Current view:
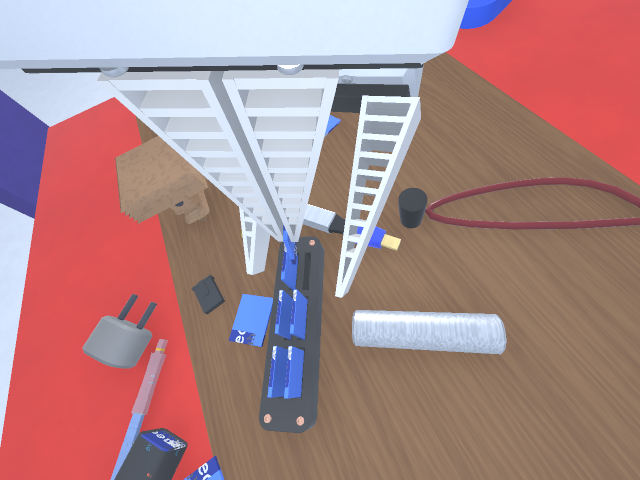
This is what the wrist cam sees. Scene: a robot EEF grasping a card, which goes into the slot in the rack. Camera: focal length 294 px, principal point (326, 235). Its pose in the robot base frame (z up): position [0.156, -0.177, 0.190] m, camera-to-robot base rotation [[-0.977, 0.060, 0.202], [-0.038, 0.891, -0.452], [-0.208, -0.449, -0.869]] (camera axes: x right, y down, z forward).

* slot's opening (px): (306, 270)
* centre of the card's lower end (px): (294, 245)
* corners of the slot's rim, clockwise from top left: (305, 252), (310, 252), (307, 289), (302, 289)
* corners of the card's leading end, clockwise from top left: (293, 227), (296, 226), (296, 264), (292, 264)
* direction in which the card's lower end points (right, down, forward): [0.04, 0.45, 0.89]
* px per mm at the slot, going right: 1.5
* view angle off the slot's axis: 26 degrees
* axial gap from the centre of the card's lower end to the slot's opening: 29 mm
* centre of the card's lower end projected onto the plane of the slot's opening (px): (307, 263)
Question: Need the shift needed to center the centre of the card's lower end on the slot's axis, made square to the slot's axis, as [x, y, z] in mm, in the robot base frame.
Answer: [0.6, 4.9, 0.0]
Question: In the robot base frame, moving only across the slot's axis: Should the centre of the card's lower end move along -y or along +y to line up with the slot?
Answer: +y
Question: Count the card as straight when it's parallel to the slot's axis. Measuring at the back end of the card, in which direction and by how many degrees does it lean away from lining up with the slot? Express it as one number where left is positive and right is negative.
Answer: -10°
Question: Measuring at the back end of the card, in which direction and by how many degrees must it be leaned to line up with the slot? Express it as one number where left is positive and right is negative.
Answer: +10°
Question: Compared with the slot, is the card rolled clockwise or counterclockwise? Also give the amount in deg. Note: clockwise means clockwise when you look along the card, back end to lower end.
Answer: counterclockwise, 4 degrees
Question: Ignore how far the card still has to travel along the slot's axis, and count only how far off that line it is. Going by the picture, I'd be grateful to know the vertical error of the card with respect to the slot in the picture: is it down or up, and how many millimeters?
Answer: Up, 5 mm
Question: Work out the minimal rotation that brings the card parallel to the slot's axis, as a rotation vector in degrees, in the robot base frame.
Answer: [0, 10, 0]
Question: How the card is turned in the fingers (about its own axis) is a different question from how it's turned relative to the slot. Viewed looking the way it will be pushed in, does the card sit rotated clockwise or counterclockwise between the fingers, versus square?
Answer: counterclockwise
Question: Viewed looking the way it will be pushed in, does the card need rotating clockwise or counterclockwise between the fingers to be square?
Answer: clockwise
